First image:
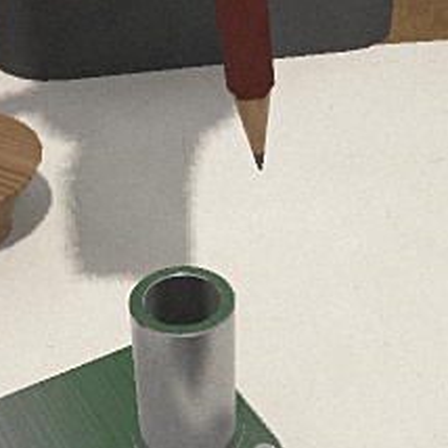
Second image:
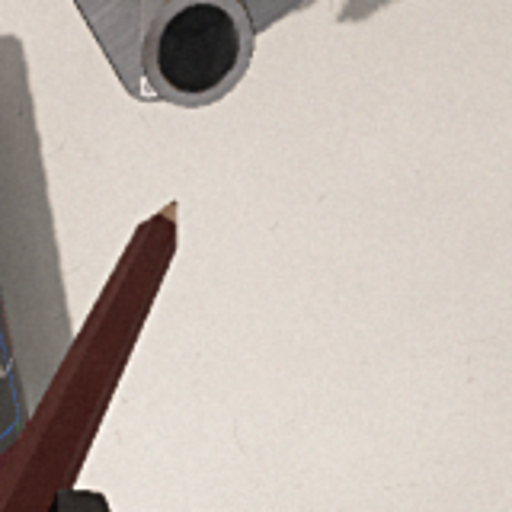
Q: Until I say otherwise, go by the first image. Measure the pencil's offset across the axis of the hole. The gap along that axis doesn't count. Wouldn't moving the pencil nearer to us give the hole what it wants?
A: No

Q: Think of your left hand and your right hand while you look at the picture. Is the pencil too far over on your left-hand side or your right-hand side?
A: It's too far over on the right-hand side.

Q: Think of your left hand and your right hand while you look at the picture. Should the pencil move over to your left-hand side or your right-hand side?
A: It should move over to the left-hand side.

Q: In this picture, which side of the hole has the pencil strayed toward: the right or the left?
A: It has strayed toward the right.

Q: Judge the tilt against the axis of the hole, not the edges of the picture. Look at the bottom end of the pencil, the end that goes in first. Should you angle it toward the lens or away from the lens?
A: toward

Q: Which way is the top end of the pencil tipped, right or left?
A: It's tipped left.
